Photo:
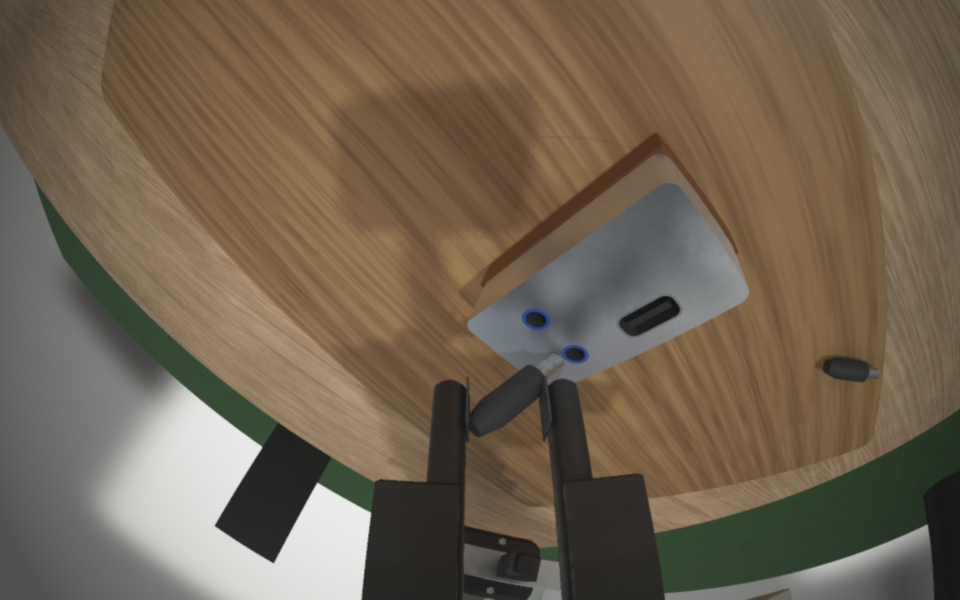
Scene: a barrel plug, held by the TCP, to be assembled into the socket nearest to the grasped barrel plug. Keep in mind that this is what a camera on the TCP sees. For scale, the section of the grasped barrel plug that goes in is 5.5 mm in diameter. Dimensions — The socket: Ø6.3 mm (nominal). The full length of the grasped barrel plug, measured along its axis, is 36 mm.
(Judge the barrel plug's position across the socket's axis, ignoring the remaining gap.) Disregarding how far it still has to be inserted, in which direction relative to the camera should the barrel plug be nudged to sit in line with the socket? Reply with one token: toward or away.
toward

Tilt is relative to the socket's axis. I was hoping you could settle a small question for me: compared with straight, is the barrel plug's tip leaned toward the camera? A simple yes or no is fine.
No

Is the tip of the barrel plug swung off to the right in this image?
Yes.

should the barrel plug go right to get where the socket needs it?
yes

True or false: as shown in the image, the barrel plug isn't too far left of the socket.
False

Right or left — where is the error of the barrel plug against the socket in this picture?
Left
